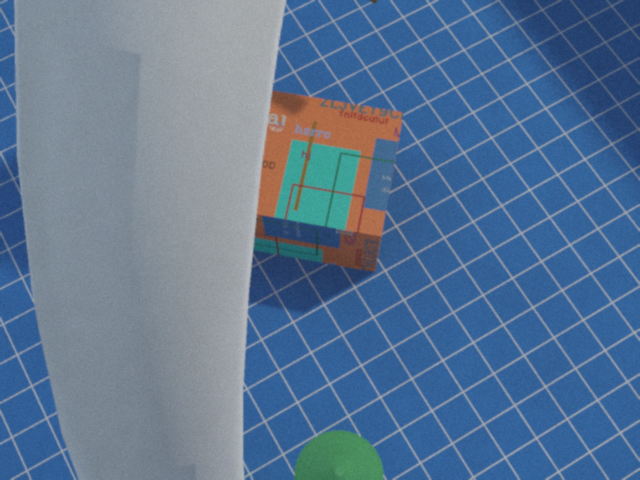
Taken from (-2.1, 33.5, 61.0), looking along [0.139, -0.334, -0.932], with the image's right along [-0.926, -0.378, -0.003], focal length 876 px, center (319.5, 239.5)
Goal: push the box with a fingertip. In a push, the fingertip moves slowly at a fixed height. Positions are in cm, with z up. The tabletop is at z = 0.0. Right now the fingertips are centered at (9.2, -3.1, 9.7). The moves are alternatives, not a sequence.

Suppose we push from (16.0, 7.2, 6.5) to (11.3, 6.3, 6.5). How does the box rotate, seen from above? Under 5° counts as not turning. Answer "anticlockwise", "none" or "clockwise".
clockwise

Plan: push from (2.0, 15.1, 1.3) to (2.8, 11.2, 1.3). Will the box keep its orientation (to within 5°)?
No

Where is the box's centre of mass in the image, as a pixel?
(318, 182)

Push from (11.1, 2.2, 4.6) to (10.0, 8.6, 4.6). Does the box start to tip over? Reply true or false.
false
